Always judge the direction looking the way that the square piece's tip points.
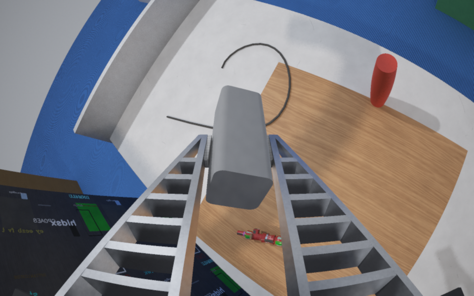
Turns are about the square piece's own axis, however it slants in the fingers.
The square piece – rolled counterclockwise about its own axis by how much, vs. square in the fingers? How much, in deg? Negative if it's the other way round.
-15.9
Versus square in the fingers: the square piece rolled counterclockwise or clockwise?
Clockwise
